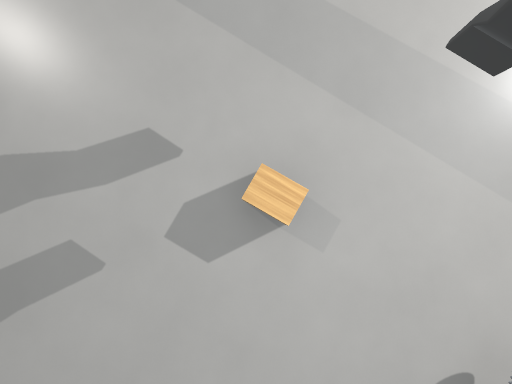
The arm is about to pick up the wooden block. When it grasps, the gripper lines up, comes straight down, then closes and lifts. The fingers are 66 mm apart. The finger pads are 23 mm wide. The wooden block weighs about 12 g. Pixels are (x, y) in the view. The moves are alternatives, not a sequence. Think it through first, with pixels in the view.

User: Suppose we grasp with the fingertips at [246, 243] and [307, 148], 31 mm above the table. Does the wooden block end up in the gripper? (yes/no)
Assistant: Way in: clear.
Between the pads: nothing. They close 6 mm short of it.
Answer: no

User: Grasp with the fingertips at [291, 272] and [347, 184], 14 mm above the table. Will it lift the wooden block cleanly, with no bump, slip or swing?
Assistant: Way in: clear.
Between the pads: nothing. They close 7 mm to the side of it.
Answer: No

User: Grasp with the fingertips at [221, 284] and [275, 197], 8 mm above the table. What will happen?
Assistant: Way in: a finger hits the wooden block at [296, 200].
Answer: A finger hits the wooden block on the way in.

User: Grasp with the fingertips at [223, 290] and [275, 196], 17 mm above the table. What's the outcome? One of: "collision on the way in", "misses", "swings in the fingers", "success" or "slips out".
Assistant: Way in: a finger hits the wooden block at [296, 199].
Answer: collision on the way in
